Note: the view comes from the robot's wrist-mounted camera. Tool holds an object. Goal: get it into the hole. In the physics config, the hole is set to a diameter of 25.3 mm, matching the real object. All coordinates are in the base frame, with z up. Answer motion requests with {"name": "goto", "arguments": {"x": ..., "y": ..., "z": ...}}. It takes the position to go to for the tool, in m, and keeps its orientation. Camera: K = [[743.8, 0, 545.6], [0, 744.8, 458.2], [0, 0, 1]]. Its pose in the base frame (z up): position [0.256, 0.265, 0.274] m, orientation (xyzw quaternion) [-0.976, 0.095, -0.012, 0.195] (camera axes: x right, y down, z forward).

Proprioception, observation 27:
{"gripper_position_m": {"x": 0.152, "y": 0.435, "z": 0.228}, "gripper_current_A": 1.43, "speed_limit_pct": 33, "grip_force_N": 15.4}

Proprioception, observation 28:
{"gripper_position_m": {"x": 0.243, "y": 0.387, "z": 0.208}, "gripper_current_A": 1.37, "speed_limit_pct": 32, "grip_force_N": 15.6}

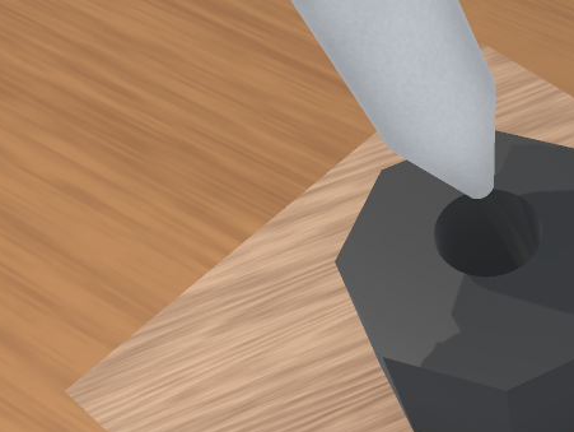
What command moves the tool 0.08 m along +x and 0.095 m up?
{"name": "goto", "arguments": {"x": 0.323, "y": 0.387, "z": 0.303}}

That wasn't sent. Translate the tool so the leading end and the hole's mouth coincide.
{"name": "goto", "arguments": {"x": 0.243, "y": 0.387, "z": 0.194}}

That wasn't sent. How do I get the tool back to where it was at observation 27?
{"name": "goto", "arguments": {"x": 0.152, "y": 0.435, "z": 0.228}}
